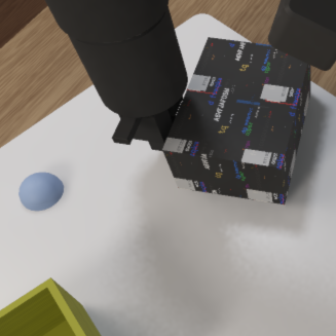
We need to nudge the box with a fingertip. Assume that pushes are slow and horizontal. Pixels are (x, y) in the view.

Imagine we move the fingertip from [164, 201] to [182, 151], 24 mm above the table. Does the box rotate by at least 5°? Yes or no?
Yes
